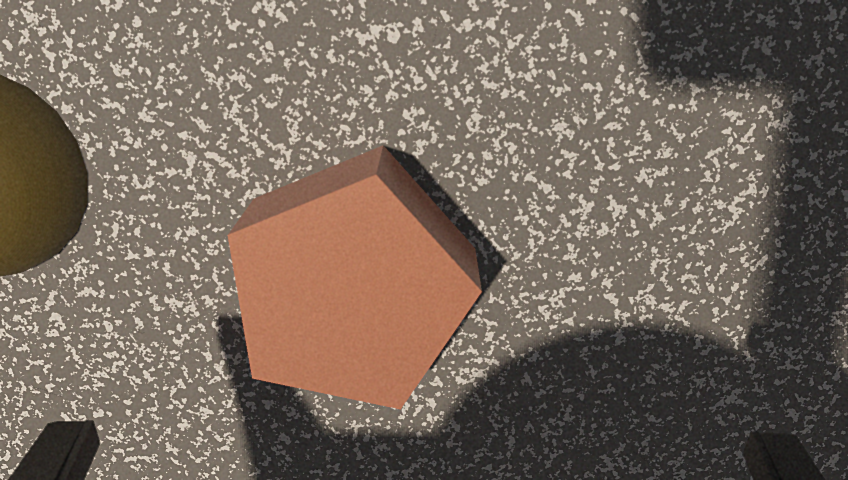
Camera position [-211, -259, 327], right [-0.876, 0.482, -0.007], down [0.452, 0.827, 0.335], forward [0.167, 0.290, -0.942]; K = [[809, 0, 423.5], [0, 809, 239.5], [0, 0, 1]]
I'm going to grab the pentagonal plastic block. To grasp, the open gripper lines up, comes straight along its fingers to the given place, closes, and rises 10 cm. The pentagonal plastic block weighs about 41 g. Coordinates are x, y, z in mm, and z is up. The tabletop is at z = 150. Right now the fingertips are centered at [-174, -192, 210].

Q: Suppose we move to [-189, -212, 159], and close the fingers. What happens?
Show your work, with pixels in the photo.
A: Open fingertips: [192, 201] and [692, 209]
Their height above the table: 9 mm
Way in: clear.
The fingers overlap it by 18 mm from their tips.
Width at the pads: 38 mm
Once gripped, the pads press on it about 20° from head-on.
Weight: about 41 g
Center of mass: [353, 277]
The pads can hold that.
Answer: It's held firmly, and lifts cleanly.
